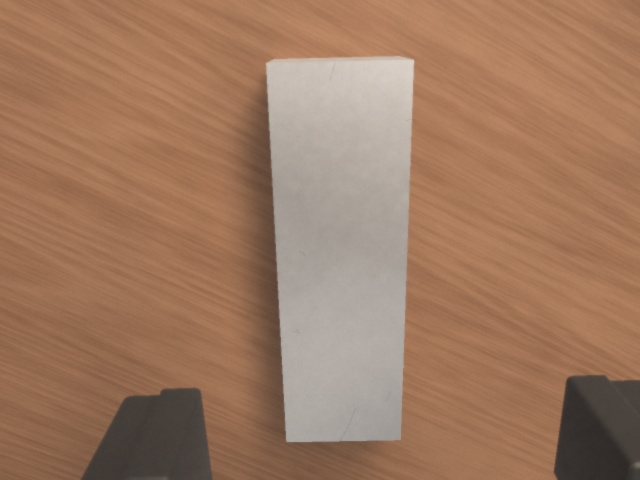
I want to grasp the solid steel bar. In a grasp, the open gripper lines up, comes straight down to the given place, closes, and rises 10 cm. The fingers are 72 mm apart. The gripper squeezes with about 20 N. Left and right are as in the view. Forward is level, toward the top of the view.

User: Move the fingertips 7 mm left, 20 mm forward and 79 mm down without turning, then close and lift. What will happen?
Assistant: It's held firmly, and lifts cleanly.
